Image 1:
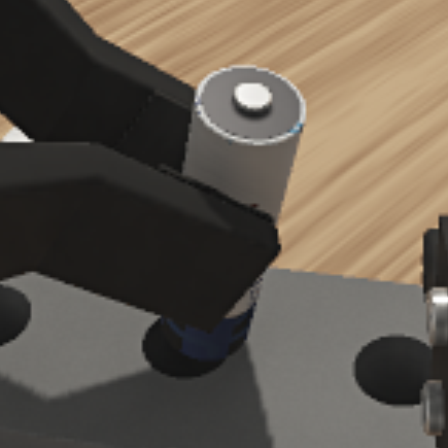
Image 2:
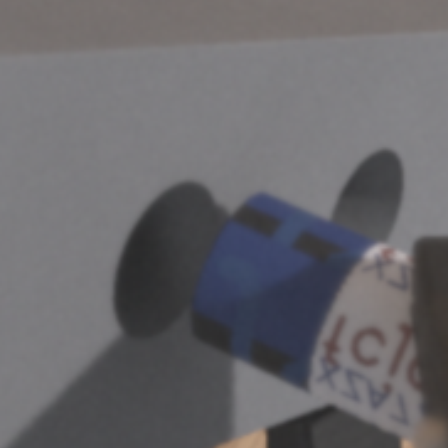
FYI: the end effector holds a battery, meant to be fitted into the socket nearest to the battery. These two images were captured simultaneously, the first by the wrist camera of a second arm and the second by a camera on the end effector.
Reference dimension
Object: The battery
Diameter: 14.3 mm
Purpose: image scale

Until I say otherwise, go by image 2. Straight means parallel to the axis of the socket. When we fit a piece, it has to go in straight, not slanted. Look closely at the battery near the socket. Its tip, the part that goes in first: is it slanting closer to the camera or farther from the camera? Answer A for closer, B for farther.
A
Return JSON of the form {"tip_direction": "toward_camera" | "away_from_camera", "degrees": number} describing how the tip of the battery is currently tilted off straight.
{"tip_direction": "toward_camera", "degrees": 12}
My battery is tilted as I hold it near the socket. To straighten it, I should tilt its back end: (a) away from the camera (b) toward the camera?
b
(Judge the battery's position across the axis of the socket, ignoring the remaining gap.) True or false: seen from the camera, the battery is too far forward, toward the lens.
False
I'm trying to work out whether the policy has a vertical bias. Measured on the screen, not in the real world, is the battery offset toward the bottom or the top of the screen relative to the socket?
Top
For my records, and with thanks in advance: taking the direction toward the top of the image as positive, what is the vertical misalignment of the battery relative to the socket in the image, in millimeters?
+2 mm
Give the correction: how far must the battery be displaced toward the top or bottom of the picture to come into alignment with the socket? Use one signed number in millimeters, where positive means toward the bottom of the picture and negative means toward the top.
+2 mm
